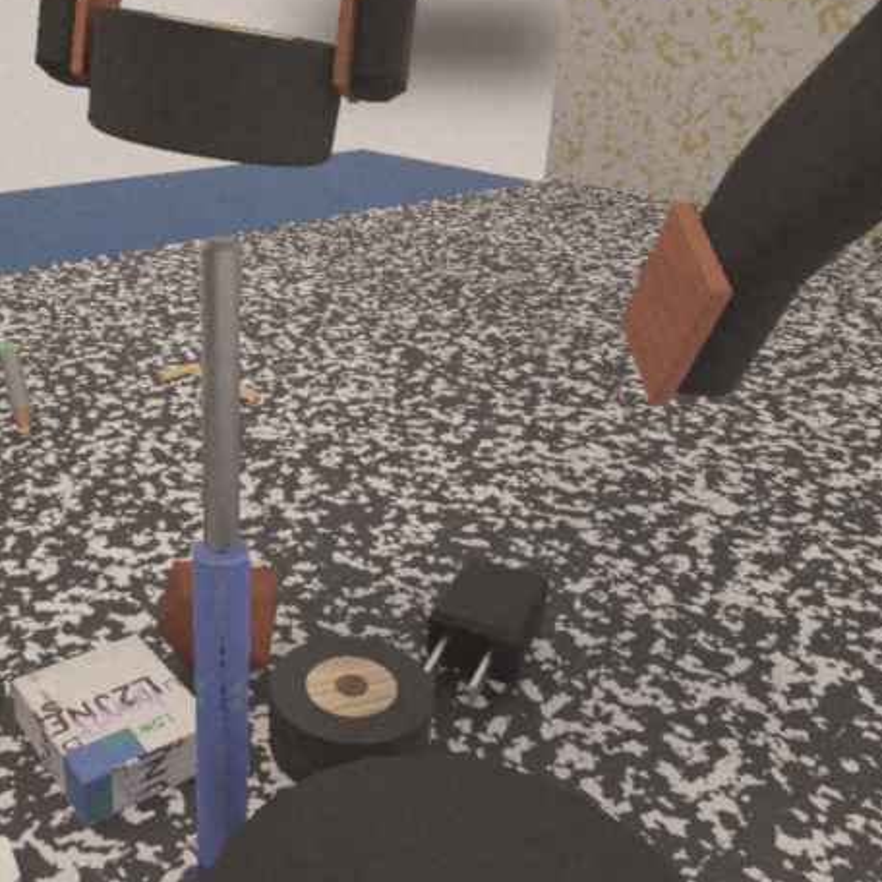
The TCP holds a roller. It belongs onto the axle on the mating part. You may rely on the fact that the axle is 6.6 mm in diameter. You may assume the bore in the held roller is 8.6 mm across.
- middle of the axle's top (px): (220, 239)
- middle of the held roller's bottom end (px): (210, 141)
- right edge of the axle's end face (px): (233, 239)
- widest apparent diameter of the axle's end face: 27 px
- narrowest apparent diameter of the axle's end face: 7 px
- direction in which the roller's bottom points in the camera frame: [-0.16, 0.92, 0.35]
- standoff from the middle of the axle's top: 14 mm
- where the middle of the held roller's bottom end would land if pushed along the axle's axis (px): (210, 223)
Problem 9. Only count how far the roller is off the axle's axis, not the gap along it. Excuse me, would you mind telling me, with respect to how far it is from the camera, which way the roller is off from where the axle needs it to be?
Too far from the camera
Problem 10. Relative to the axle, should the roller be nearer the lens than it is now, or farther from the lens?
Nearer
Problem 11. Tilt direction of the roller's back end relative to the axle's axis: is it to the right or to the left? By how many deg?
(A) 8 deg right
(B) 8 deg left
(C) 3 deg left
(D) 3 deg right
A
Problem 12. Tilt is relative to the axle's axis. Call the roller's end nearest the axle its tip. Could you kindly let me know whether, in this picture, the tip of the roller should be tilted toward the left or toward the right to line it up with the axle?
The tip should be tilted toward the right.
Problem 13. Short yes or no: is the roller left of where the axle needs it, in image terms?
Yes
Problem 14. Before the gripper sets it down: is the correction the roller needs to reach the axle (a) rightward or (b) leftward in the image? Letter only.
a
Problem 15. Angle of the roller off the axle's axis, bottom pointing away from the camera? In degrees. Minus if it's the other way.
-1
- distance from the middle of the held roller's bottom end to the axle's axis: 11 mm
